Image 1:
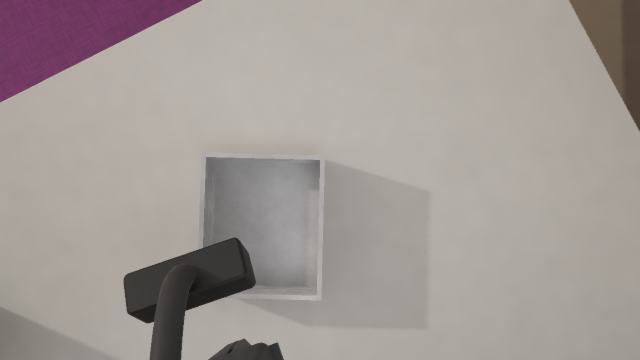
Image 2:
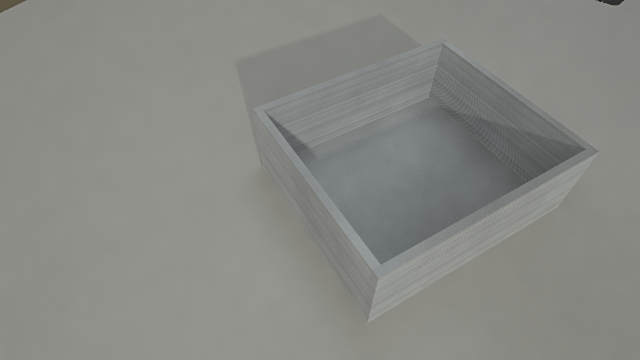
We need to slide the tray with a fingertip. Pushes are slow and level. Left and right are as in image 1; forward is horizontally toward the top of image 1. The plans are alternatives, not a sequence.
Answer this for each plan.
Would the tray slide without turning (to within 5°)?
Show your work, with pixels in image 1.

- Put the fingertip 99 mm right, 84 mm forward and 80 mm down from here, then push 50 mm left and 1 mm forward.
Center of mass: (264, 224)
Path: (359, 226) to (305, 224)
The line of the push goes through the center of mass.
That leaves almost no lever to turn it.
Answer: Yes.

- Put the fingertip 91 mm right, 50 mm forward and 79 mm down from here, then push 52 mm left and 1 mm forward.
Center of mass: (264, 224)
Path: (351, 263) to (295, 262)
Looking along the push, its line passes 34 mm left of the center of mass.
Pushing on the left turns it clockwise.
Answer: No.

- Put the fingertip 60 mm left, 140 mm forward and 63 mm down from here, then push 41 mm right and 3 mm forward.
Center of mass: (264, 224)
Path: (183, 164) to (228, 161)
Looking along the push, its line passes 59 mm left of the center of mass.
Pushing on the left turns it clockwise.
Answer: No.

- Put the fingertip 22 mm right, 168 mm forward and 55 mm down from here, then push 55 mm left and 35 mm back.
Center of mass: (264, 224)
Path: (274, 131) to (211, 170)
Looking along the push, its line passes 64 mm right of the center of mass.
Pushing on the right turns it counterclockwise.
Answer: No.

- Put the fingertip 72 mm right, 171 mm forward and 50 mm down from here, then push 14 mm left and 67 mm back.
Center of mass: (264, 224)
Path: (331, 127) to (315, 204)
Looking along the push, its line passes 41 mm left of the center of mass.
Pushing on the left turns it clockwise.
Answer: No.
